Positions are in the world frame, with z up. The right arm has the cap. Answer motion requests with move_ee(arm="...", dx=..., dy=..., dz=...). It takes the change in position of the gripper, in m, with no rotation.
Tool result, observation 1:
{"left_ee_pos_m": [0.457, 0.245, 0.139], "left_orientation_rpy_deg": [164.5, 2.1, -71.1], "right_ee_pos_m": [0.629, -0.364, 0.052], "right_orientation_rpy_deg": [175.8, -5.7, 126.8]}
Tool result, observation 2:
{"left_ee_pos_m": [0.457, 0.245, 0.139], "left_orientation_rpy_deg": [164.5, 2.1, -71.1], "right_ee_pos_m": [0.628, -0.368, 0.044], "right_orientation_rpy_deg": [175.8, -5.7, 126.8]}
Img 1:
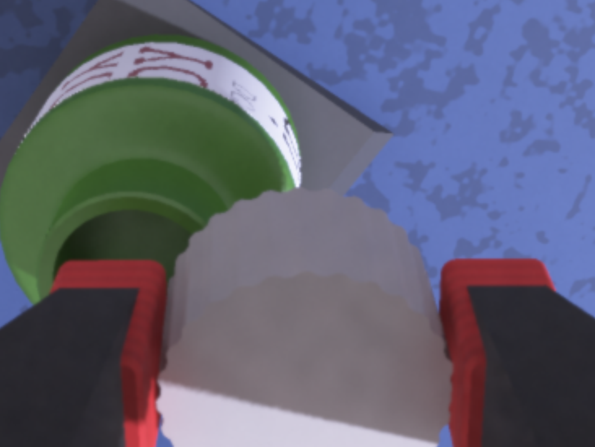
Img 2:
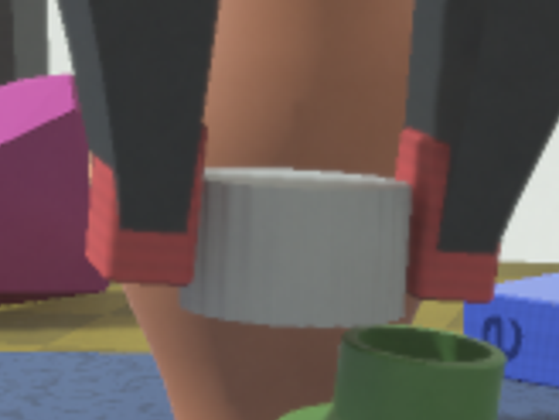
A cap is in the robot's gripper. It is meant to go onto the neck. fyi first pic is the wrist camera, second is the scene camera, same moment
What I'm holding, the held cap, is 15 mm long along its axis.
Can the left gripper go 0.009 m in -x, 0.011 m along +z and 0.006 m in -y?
move_ee(arm="left", dx=-0.009, dy=-0.006, dz=0.011)

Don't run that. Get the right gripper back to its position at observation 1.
move_ee(arm="right", dx=0.001, dy=0.004, dz=0.008)
